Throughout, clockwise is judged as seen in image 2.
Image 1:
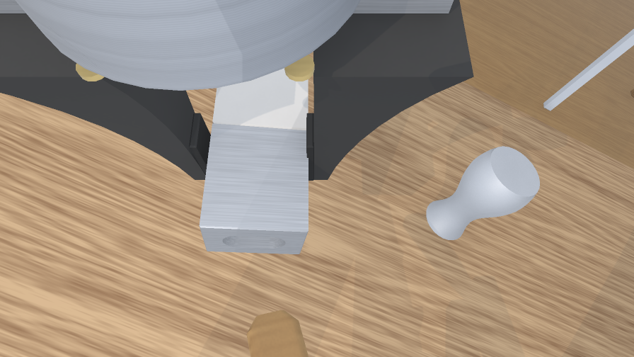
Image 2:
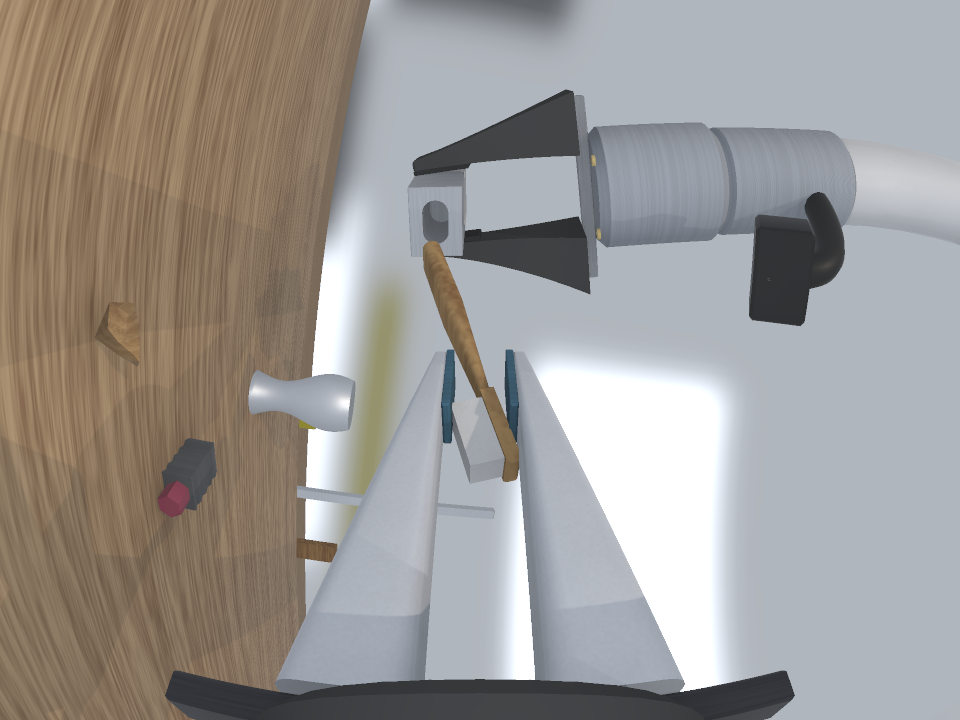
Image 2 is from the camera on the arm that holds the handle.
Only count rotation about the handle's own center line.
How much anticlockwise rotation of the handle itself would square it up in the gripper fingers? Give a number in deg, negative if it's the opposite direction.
2.0
